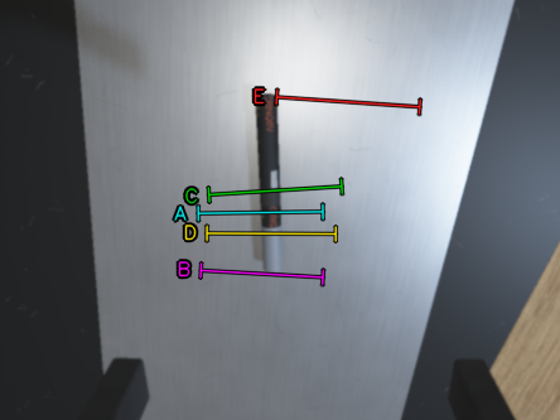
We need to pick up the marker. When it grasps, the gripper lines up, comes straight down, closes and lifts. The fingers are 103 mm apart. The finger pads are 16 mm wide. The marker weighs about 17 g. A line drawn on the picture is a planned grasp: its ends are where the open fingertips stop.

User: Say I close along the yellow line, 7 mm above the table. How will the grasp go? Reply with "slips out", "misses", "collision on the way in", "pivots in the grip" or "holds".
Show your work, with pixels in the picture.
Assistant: Open fingertips: (206, 233) and (335, 233)
Way in: clear.
The fingers overlap it by 9 mm from their tips.
Width at the pads: 15 mm
Once gripped, the pads press on it head-on.
Weight: about 17 g
Center of mass: (269, 188), 38 mm horizontally from the middle of where it's gripped
The pads can hold that.
Answer: holds
